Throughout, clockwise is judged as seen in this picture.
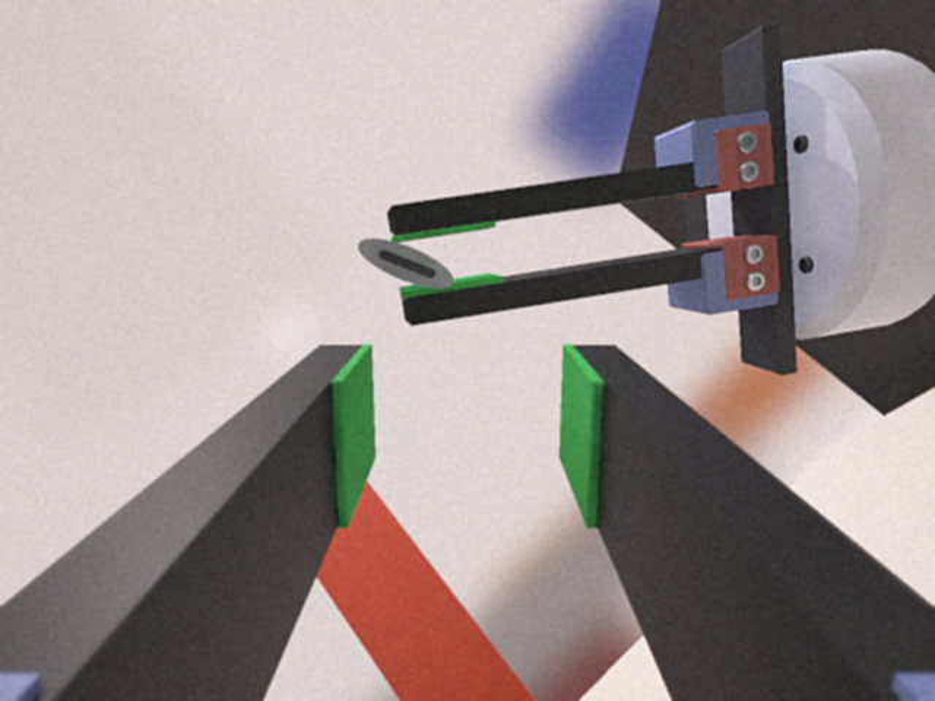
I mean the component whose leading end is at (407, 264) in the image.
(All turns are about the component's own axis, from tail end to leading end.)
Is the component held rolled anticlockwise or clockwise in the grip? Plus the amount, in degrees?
31 deg clockwise
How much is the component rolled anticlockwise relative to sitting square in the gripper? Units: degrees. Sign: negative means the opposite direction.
-31
